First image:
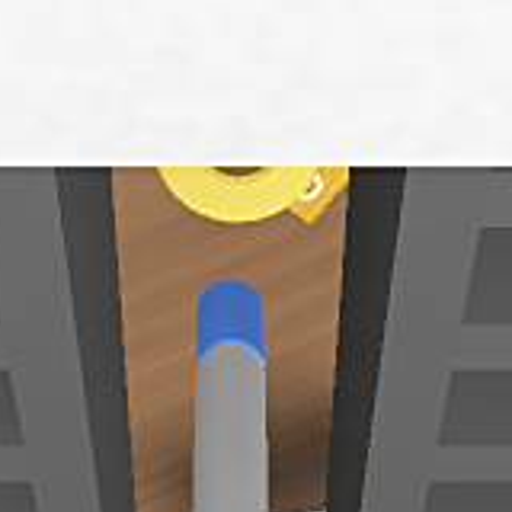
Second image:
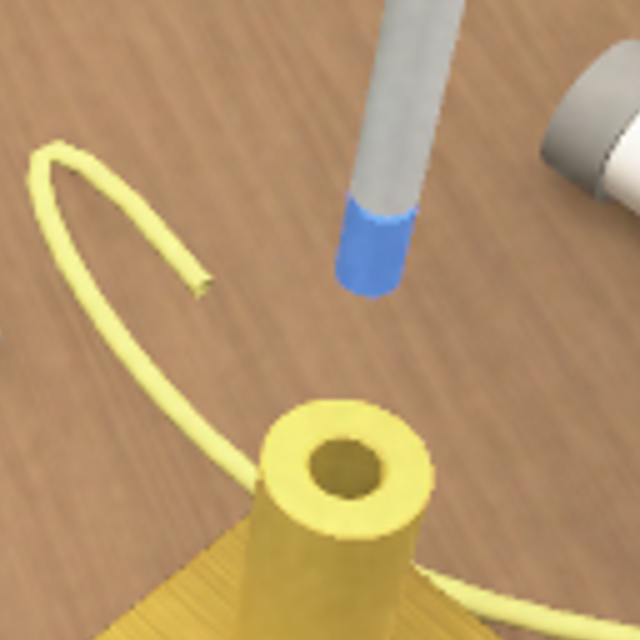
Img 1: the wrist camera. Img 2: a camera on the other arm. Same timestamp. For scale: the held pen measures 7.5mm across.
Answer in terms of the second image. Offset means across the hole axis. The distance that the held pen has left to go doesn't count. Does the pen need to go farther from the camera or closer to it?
Closer to the camera, by 2 mm.
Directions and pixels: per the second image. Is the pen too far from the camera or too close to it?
Too far from the camera, by 2 mm.
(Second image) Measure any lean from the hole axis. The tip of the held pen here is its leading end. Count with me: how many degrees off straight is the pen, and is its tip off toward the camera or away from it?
2 degrees, toward the camera.
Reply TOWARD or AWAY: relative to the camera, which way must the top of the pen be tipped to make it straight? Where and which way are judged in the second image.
TOWARD
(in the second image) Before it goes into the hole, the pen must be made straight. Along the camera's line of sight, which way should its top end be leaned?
Toward the camera
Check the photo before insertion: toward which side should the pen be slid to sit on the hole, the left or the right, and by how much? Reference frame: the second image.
The right, 2 mm
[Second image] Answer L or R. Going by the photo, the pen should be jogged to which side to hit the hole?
R
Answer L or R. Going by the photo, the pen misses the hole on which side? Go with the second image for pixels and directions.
L
